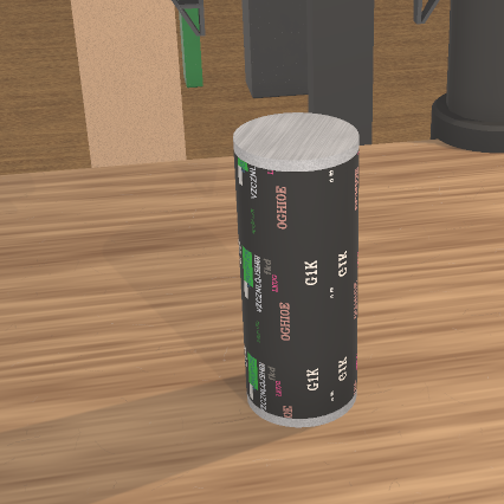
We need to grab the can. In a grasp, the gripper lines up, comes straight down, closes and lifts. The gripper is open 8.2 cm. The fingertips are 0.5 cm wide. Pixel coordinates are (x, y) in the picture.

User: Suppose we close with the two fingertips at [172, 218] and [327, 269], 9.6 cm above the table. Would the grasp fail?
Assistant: Yes
